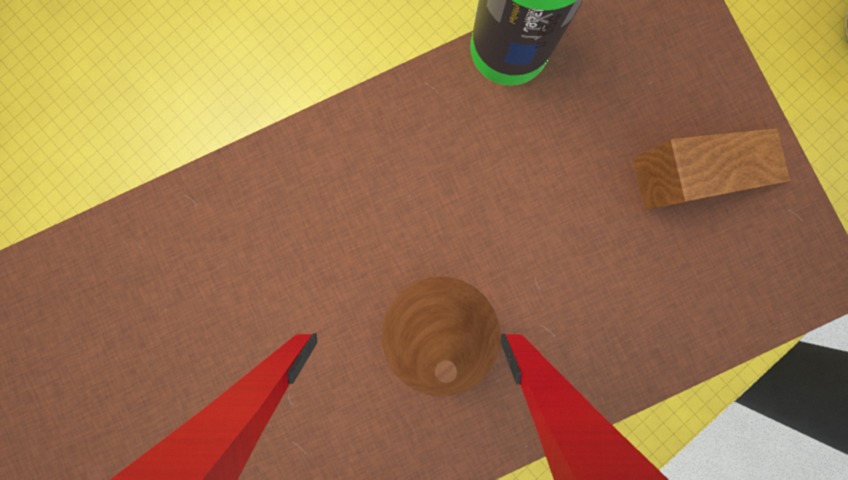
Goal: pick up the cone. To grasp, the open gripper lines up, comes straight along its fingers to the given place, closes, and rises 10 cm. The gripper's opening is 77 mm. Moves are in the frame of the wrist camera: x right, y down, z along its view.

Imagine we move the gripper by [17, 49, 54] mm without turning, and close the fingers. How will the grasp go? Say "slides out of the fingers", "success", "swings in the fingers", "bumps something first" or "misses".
misses

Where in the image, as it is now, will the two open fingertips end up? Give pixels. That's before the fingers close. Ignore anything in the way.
[374, 401] and [512, 402]

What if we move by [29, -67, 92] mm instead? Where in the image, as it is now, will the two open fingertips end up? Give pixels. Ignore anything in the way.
[400, 201] and [518, 200]

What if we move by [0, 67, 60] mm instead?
[345, 429] and [480, 429]

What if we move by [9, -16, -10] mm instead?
[332, 304] and [527, 304]

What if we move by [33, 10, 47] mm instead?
[401, 334] and [545, 334]
